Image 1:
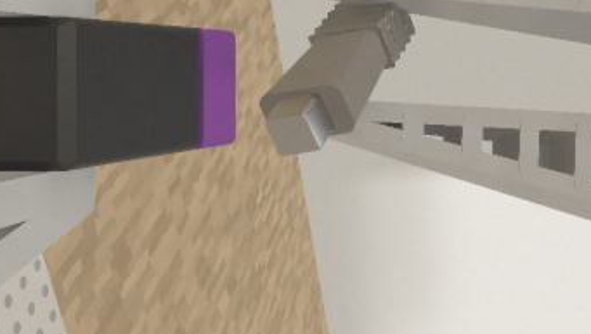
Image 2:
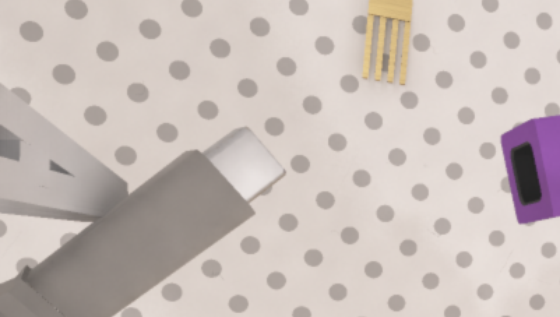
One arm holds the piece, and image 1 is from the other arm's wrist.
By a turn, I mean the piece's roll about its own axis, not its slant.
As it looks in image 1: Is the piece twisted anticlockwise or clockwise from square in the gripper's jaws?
Anticlockwise
